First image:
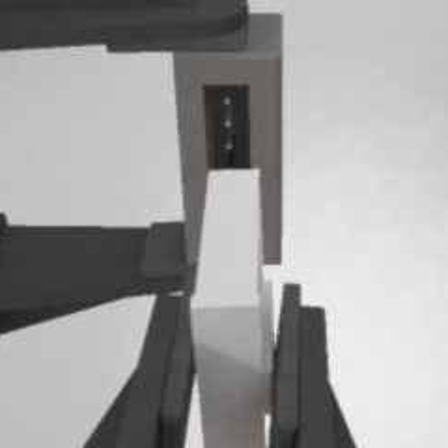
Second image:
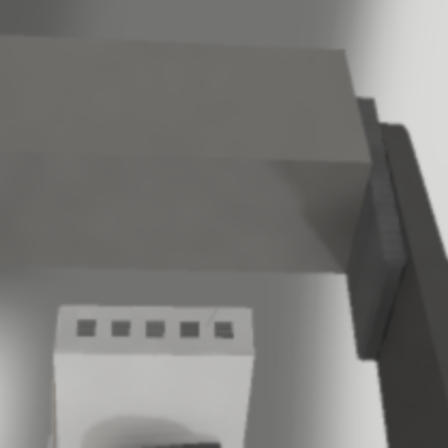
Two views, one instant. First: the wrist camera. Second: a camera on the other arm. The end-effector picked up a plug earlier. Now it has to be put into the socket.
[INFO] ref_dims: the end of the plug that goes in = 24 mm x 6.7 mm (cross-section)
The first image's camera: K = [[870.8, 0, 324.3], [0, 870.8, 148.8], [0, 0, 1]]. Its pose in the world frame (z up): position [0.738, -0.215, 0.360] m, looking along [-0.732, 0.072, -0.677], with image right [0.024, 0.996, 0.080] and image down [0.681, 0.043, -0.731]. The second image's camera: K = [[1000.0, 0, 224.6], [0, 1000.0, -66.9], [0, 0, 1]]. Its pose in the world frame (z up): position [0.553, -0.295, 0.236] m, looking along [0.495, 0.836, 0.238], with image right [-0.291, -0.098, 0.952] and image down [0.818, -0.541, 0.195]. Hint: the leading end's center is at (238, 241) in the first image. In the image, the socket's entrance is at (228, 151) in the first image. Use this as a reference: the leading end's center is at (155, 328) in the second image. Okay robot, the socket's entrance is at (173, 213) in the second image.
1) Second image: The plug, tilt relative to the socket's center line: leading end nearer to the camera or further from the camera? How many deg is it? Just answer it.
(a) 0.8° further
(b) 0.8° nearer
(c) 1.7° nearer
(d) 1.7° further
c
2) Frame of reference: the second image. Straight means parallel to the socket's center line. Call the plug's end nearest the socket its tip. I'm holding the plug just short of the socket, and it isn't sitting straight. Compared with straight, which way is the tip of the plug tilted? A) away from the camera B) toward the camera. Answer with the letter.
B
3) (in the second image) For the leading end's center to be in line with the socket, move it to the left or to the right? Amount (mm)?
Right, 1 mm
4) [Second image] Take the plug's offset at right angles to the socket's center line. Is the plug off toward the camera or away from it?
away
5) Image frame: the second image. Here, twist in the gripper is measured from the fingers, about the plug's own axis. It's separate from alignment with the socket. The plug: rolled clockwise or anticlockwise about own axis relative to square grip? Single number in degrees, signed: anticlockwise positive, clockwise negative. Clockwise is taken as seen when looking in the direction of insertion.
7.2
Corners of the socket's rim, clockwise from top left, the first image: (202, 84), (248, 84), (251, 212), (209, 212)
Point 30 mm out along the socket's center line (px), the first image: (213, 267)
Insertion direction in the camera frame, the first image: [-0.03, -0.52, 0.85]
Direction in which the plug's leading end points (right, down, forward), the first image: [-0.06, -0.49, 0.87]
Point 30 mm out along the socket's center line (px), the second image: (157, 383)
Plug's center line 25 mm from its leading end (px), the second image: (151, 441)
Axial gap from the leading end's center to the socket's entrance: 23 mm
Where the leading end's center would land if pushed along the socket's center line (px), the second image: (167, 193)
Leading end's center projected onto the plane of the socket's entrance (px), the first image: (246, 154)
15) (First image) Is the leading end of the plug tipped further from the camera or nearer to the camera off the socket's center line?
Further
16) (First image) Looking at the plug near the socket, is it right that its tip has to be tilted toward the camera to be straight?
Yes
